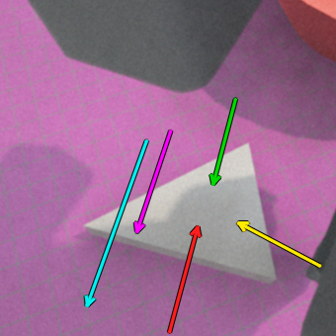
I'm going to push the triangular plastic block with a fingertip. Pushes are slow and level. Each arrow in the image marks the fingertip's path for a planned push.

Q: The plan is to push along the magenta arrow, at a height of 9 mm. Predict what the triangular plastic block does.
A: It slides, and turns counterclockwise by about 25° (seen from above).

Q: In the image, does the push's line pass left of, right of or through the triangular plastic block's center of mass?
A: Left of it

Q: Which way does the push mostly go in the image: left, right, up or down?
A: down

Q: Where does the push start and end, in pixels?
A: From [170, 131] to [137, 231]
